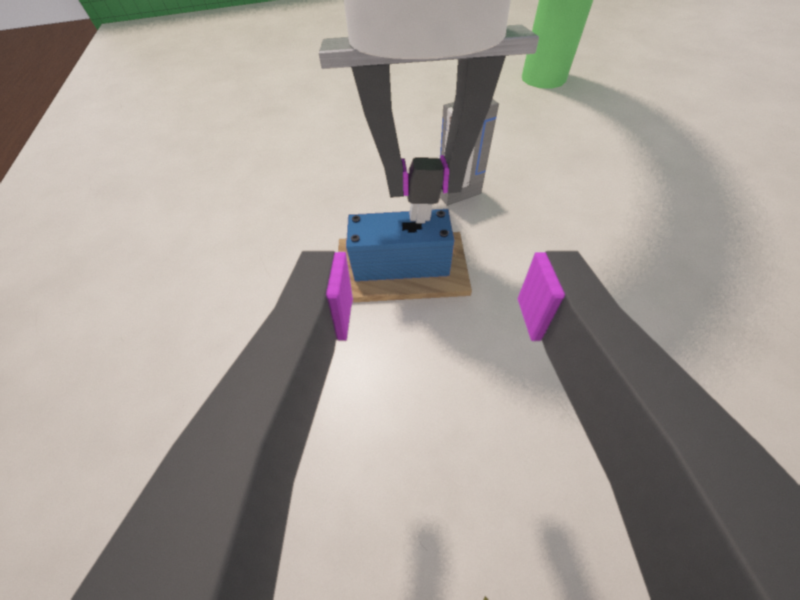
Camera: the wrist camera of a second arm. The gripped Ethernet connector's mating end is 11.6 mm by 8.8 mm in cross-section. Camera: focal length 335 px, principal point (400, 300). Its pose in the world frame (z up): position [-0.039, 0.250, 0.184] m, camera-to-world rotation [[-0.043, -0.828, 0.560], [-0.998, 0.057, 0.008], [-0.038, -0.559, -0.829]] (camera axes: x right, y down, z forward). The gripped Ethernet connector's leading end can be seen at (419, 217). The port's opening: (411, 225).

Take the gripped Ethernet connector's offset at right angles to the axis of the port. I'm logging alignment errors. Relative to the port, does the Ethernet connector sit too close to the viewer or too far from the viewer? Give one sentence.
It sits too far from the viewer.
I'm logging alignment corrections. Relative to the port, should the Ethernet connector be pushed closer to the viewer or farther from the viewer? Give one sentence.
It should be pushed closer to the viewer.
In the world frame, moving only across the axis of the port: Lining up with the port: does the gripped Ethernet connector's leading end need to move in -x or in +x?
-x
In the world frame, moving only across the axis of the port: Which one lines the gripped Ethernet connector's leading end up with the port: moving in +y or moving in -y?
+y
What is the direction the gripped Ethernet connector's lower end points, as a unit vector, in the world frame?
[0.00, 0.11, -0.99]
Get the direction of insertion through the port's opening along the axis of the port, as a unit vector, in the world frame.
[0.00, 0.00, -1.00]
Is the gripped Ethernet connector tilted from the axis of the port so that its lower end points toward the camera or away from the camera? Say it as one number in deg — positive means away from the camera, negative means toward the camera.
-1
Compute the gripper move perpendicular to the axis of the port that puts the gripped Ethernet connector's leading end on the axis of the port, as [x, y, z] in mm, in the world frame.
[-4.2, 4.9, 0.0]
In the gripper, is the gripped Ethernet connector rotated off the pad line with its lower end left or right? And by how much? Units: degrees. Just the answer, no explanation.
Left, 6 degrees
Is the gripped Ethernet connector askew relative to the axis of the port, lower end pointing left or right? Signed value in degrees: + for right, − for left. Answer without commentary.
-6
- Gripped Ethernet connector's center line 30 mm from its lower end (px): (426, 174)
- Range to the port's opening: 20.9 cm
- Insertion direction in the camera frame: [0.04, 0.56, 0.83]
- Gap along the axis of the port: 0.30 cm
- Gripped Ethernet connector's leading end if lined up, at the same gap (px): (411, 222)
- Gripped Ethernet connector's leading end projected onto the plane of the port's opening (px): (419, 220)
